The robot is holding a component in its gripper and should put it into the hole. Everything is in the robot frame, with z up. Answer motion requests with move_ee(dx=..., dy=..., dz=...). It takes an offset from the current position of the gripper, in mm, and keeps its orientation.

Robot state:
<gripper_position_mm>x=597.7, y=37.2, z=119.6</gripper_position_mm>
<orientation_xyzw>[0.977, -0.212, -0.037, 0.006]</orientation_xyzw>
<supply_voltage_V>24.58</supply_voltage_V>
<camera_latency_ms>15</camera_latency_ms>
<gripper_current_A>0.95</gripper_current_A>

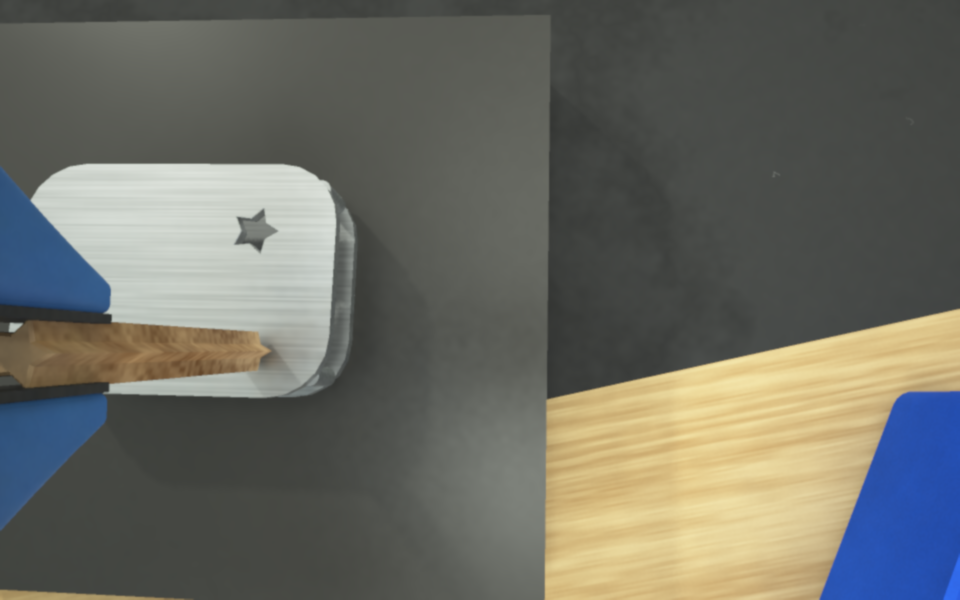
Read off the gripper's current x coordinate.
597.7 mm
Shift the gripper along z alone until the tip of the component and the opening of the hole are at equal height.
move_ee(dx=0.0, dy=0.0, dz=-1.7)
